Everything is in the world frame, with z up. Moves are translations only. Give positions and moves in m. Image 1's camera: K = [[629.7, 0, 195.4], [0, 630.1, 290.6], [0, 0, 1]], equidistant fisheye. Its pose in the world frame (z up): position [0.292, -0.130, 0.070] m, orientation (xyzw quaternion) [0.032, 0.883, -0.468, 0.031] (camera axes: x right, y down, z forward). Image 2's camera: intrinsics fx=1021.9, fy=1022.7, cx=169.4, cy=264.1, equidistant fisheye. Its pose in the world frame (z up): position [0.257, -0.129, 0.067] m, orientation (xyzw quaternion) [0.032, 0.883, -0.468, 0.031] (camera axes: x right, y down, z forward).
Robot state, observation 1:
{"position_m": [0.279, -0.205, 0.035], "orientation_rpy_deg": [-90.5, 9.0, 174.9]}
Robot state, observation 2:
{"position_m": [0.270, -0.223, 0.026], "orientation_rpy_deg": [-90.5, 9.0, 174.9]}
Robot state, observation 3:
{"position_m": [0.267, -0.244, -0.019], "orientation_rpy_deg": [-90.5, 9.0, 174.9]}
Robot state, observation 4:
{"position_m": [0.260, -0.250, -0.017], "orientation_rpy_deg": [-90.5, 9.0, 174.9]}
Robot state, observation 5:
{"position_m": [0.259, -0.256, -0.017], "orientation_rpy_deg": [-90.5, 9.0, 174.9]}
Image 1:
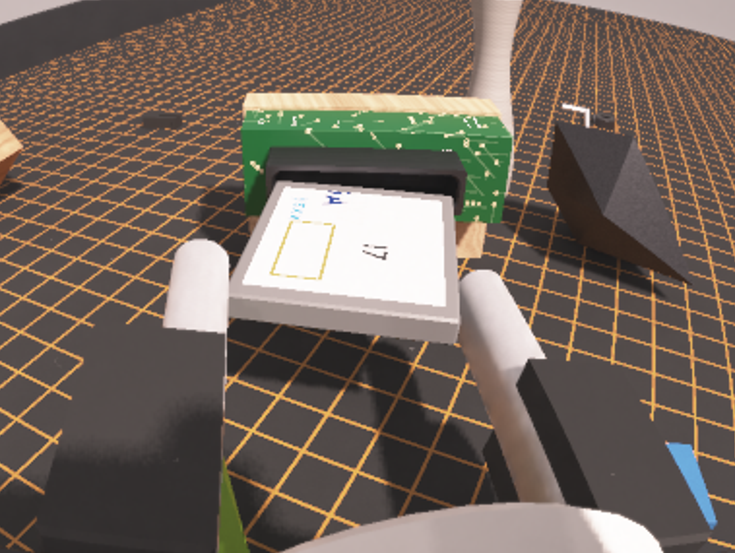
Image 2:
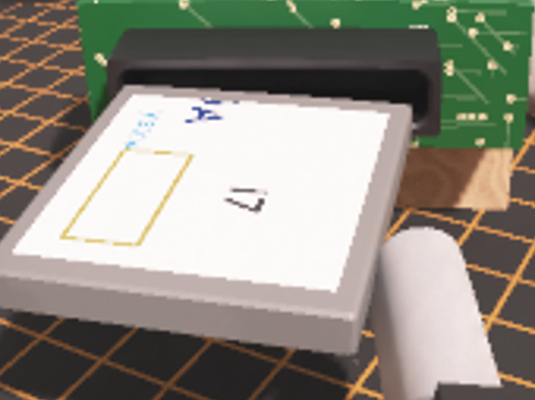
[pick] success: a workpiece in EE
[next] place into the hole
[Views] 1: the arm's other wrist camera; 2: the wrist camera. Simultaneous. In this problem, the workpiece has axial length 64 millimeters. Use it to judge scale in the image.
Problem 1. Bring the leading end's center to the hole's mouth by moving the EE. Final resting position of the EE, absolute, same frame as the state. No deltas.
[0.257, -0.260, -0.016]
